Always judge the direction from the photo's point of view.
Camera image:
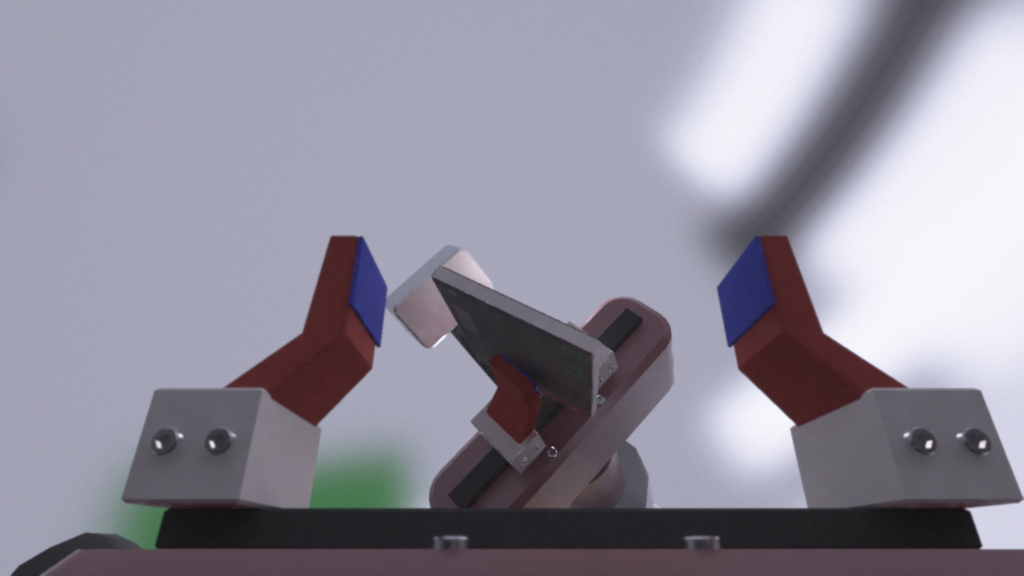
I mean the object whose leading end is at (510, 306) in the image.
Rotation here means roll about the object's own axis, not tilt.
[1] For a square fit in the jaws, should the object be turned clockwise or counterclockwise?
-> clockwise
